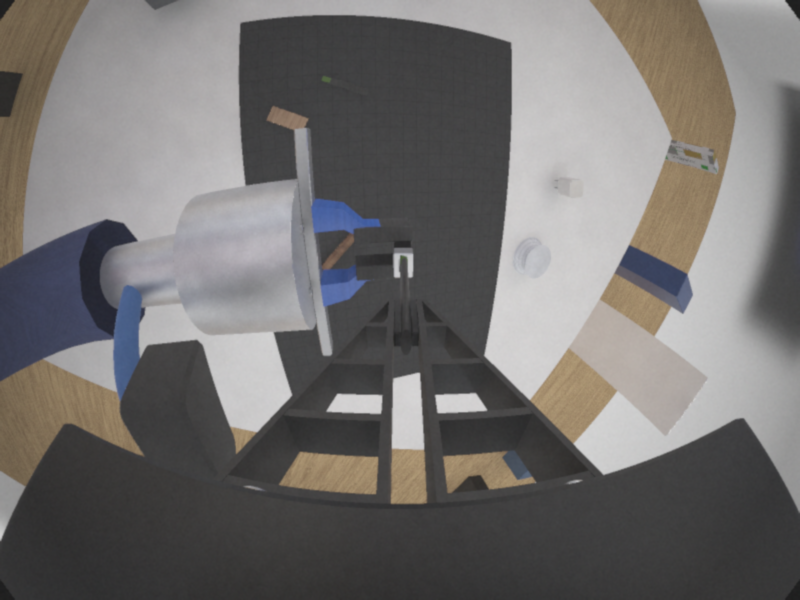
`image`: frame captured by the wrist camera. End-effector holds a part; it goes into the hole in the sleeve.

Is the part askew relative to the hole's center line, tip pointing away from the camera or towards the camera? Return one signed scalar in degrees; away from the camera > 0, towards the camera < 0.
0.0
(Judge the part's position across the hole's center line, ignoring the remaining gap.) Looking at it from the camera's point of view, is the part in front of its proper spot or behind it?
front
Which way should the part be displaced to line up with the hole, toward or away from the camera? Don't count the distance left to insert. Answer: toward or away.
away
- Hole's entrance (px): [403, 266]
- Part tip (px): [403, 261]
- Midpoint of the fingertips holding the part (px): [405, 305]
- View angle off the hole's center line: 23.9 degrees
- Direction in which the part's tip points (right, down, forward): [0.00, -0.50, 0.86]
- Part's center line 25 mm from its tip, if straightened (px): [404, 288]
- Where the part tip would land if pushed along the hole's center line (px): [403, 256]
